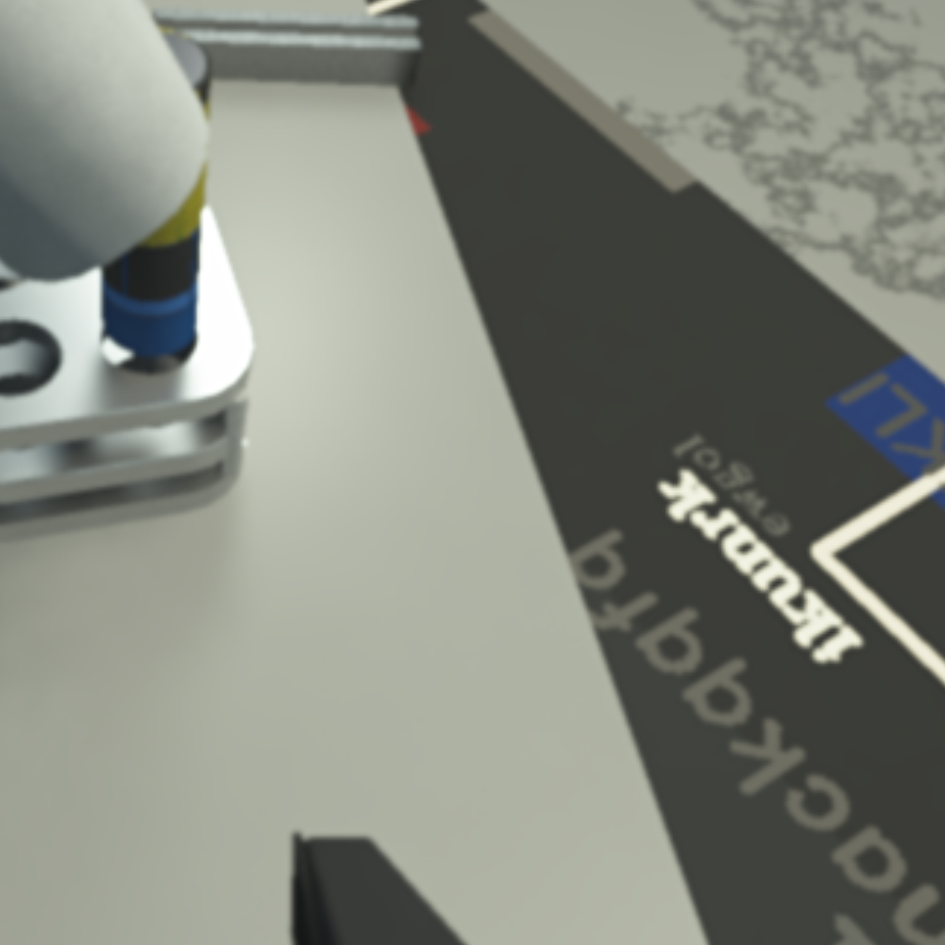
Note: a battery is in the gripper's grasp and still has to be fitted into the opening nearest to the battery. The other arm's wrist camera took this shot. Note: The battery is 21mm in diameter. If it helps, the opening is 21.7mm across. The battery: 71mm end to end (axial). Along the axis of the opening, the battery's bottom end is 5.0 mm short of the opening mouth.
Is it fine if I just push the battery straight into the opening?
Yes. It's lined up and straight, so slide it straight in.
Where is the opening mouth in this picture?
(150, 336)
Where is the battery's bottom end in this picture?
(150, 320)
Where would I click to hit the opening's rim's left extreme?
(99, 335)
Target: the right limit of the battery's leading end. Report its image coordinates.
(199, 320)
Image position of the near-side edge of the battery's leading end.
(149, 358)
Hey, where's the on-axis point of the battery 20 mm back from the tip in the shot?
(150, 255)
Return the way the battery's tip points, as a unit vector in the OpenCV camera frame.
[0.00, 0.67, 0.74]
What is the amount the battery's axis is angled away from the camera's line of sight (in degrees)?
41°
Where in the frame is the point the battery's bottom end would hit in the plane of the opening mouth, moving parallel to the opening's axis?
(149, 335)
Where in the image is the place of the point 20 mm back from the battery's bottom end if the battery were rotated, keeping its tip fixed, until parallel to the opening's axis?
(150, 254)
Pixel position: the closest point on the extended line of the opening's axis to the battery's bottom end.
(150, 320)
